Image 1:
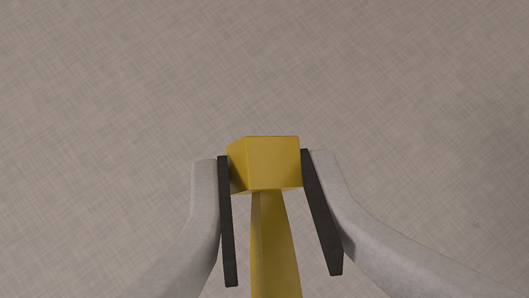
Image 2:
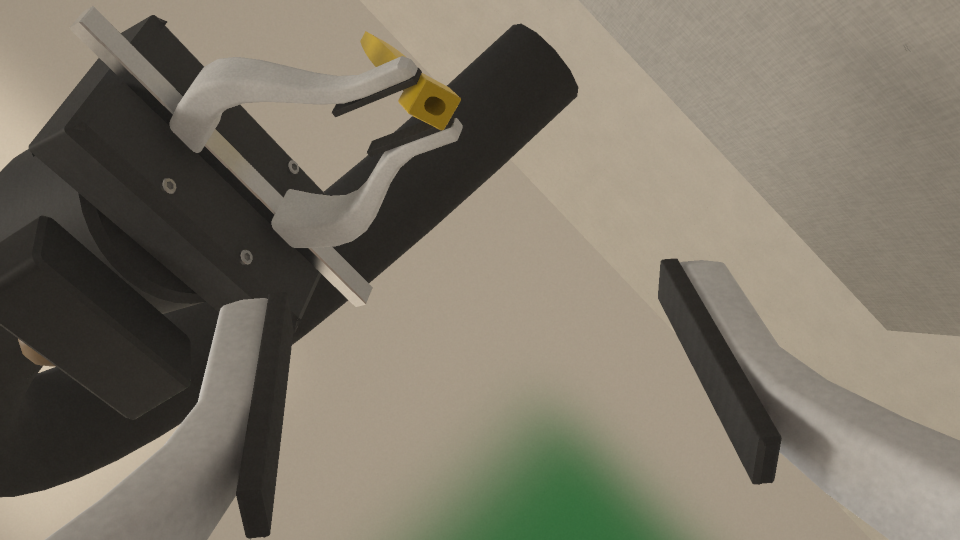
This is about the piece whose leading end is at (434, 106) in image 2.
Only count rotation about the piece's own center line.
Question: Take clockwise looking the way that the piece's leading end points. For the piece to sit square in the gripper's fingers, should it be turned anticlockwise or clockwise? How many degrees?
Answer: 22° anticlockwise

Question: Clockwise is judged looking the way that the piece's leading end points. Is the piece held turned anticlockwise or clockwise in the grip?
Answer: Clockwise
